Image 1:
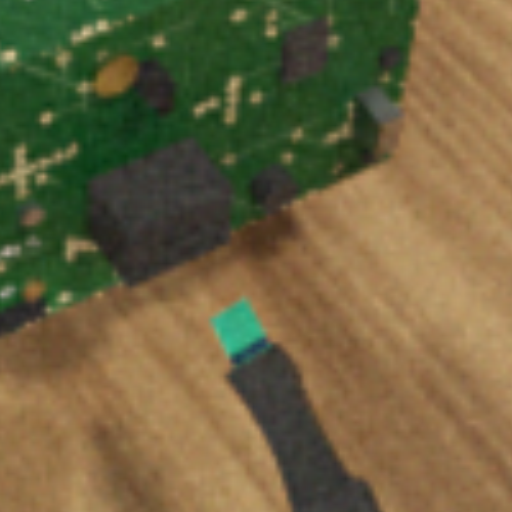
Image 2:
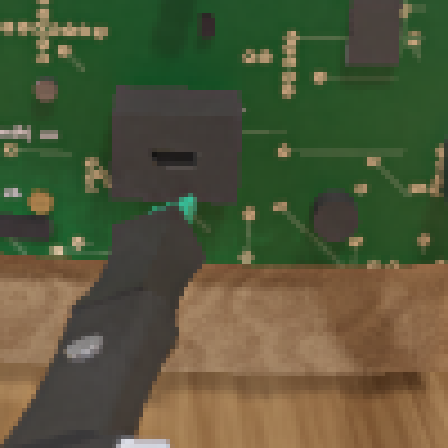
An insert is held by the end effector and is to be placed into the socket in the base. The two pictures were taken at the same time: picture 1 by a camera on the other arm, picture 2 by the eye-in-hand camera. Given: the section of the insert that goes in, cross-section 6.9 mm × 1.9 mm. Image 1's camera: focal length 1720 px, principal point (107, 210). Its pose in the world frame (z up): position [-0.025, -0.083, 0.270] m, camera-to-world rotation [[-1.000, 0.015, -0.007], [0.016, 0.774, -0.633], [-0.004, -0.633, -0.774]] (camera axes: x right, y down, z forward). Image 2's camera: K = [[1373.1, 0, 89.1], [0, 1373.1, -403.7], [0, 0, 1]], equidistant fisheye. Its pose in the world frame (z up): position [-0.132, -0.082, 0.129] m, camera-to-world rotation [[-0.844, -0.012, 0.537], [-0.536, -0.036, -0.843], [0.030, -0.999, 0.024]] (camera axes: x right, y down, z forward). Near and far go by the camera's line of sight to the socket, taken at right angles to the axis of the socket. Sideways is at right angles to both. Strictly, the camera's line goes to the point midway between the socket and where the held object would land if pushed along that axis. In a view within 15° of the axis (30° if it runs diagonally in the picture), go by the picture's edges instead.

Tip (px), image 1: (229, 310)
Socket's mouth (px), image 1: (180, 239)
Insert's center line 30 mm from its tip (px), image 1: (308, 462)
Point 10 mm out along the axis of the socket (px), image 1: (212, 281)
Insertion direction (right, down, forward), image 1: [-0.49, -0.67, 0.55]
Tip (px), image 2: (174, 207)
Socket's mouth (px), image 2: (175, 159)
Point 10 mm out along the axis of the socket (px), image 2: (175, 184)
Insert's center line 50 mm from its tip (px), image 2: (99, 381)
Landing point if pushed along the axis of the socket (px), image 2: (175, 168)
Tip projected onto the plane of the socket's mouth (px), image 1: (180, 245)
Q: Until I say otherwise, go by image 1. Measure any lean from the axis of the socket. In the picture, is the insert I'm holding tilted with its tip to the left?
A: No
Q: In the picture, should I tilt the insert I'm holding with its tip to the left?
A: Yes
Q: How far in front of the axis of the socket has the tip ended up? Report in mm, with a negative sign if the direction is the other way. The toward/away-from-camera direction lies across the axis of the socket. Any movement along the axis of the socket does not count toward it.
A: -1
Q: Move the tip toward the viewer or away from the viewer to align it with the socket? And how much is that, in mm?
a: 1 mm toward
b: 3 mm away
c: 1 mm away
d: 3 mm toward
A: a
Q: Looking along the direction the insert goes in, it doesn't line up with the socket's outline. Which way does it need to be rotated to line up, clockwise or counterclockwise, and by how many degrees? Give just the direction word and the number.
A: clockwise 27
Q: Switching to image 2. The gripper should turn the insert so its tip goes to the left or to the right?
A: So the tip goes to the left.
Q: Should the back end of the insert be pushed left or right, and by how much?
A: Right, 9°
